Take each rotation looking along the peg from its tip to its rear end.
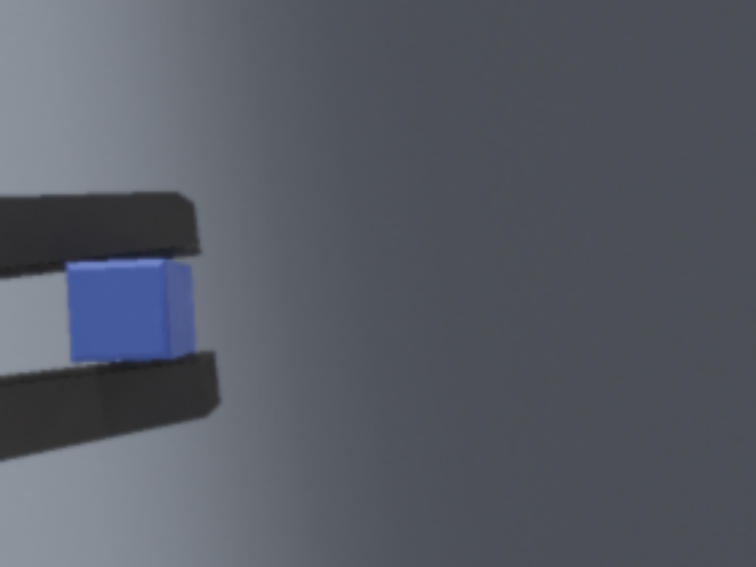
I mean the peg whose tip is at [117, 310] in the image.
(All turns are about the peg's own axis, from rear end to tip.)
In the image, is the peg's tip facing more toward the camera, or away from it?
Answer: Toward

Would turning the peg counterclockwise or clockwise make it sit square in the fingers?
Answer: Counterclockwise

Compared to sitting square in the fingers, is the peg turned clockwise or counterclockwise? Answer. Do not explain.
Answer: Clockwise
